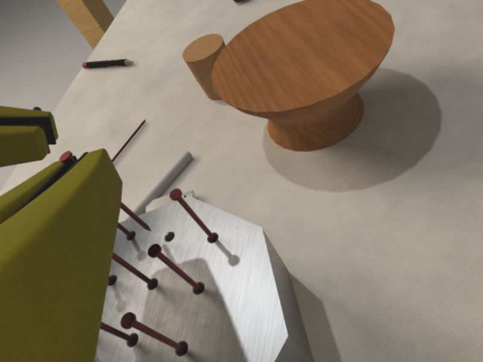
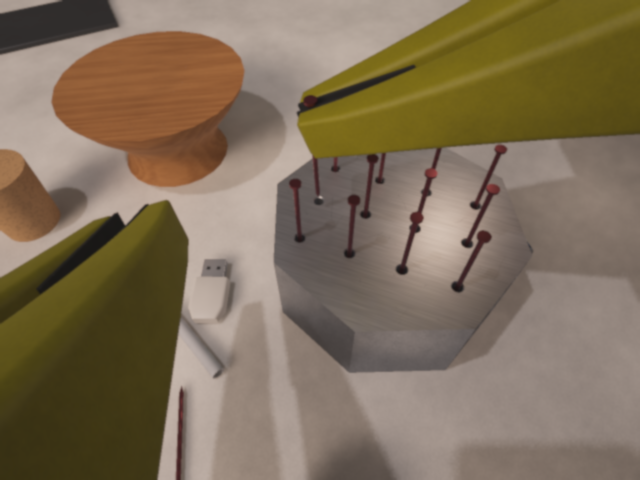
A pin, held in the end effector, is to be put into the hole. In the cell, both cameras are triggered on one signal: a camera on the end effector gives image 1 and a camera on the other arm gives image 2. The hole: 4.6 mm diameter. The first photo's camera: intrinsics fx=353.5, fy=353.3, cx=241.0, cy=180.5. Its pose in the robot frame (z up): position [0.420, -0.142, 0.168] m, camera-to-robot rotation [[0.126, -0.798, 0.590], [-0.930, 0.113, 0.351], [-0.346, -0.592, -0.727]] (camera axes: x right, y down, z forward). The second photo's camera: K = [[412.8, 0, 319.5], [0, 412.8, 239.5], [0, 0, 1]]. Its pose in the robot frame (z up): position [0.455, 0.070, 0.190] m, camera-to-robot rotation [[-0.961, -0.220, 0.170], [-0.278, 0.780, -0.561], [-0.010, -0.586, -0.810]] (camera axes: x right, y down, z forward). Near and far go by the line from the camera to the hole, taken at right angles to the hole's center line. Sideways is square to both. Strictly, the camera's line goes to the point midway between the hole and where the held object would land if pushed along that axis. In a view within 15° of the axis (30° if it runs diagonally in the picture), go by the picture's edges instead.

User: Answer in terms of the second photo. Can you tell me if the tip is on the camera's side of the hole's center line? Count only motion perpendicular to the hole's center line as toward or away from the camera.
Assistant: yes

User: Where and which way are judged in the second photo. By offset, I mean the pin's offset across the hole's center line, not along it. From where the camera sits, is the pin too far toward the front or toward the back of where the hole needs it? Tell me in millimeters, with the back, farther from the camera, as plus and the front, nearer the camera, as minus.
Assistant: -4.8 mm
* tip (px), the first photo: [150, 231]
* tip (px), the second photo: [318, 196]

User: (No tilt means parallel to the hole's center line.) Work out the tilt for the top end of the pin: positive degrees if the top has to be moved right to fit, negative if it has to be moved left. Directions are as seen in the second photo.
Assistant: +2°

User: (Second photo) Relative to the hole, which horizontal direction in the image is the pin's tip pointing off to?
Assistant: Right
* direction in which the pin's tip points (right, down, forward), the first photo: [0.40, 0.60, 0.69]
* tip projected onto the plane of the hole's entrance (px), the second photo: [318, 208]
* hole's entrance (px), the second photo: [318, 200]
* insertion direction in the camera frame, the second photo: [0.01, 0.59, 0.81]
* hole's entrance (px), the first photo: [169, 236]
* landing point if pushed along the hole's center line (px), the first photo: [160, 239]

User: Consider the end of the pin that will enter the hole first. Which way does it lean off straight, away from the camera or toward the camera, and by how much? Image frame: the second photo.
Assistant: Away from the camera, 3°

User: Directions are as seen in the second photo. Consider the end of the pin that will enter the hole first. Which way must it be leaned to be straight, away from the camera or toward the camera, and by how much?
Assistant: Toward the camera, 3°
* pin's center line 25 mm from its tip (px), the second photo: [314, 156]
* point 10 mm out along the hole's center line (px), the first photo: [158, 225]
